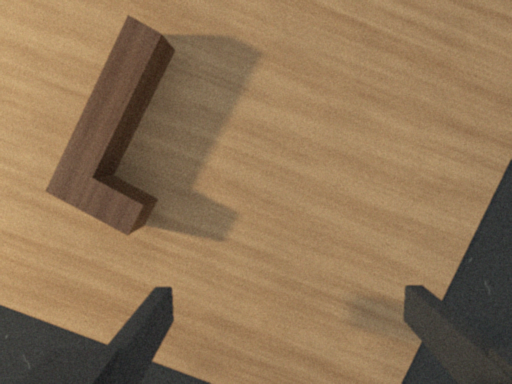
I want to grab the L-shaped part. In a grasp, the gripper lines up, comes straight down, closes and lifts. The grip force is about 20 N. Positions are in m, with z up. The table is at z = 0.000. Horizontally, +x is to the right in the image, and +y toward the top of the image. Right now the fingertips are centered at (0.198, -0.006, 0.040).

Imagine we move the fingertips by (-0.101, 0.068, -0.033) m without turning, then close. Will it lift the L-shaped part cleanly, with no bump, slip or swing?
Yes

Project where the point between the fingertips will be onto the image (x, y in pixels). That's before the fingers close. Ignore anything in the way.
(89, 145)

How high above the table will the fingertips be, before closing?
0.007 m

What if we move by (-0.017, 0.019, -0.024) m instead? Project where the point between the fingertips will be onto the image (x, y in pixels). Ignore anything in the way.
(249, 242)
